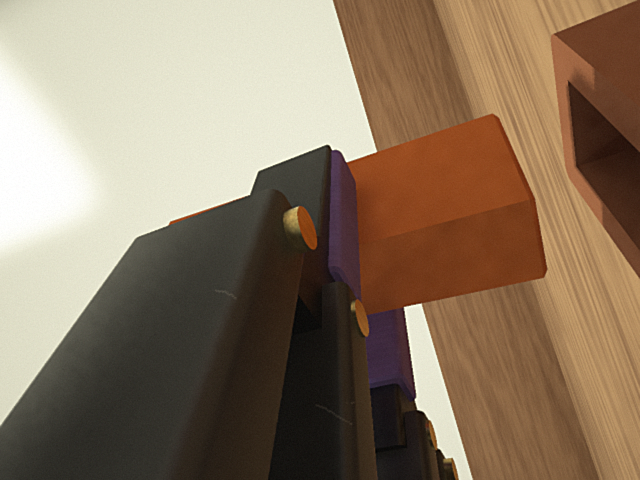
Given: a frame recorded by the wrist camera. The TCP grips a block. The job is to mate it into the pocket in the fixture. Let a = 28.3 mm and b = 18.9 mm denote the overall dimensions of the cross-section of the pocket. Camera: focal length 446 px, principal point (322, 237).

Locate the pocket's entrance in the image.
(606, 166)
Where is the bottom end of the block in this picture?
(521, 189)
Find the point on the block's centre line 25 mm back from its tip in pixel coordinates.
(388, 226)
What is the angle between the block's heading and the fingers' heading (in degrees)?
93 degrees
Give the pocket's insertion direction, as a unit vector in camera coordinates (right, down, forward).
[0.91, -0.29, -0.29]
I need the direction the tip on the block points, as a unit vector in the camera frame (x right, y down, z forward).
[0.91, -0.25, -0.33]
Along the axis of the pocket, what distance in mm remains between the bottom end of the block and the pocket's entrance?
12.5 mm
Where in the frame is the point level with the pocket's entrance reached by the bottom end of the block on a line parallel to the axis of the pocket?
(597, 165)
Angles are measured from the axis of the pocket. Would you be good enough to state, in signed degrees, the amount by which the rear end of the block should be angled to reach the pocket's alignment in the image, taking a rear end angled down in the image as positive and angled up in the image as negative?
+2°
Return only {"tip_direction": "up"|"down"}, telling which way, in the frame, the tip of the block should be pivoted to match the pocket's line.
{"tip_direction": "up"}
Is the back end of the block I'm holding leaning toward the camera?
No.
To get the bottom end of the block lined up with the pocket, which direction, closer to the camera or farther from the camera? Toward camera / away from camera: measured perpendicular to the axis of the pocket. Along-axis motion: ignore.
closer
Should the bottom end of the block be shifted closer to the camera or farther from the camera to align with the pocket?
closer
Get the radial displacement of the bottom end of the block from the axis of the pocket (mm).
4.0 mm
